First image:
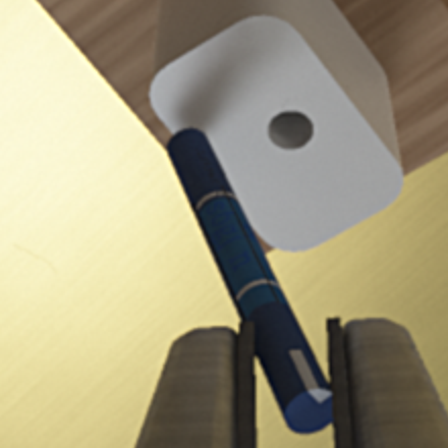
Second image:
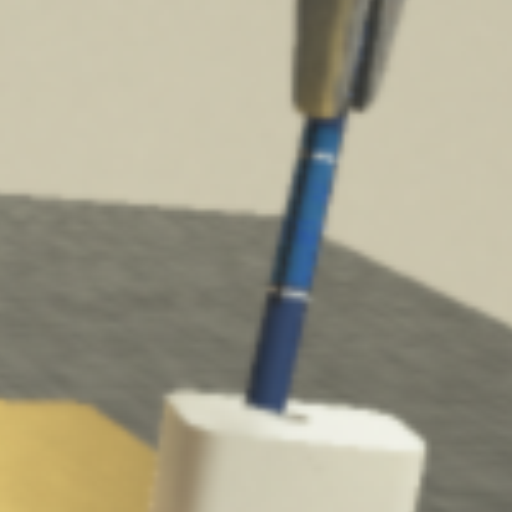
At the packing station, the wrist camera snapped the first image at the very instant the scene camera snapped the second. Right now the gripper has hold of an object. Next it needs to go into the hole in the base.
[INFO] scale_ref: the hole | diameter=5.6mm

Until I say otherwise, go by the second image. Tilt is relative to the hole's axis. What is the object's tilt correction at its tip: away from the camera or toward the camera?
The tip needs 14.6° away from the camera.
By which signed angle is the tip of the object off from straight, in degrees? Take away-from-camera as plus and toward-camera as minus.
-14.6°
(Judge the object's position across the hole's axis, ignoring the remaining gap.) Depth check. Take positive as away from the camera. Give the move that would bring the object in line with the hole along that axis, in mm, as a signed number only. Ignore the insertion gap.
+11.8
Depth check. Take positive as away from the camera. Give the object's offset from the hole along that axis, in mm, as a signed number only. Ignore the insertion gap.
-11.8
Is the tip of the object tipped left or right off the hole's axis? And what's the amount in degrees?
left, 2.2 deg
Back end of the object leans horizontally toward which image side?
Right
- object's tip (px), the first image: (187, 147)
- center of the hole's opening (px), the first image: (290, 130)
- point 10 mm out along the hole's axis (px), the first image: (293, 176)
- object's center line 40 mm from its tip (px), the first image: (281, 347)
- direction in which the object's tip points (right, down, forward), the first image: [-0.30, -0.47, 0.83]
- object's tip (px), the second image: (263, 410)
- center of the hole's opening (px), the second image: (289, 416)
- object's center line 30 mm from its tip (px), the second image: (313, 176)
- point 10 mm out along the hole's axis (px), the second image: (302, 342)
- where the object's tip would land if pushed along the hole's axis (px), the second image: (259, 433)
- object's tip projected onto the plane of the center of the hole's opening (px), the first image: (188, 133)
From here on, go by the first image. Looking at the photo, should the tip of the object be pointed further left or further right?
It should be pointed further right.
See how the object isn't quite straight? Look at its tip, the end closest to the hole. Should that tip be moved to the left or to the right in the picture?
Right
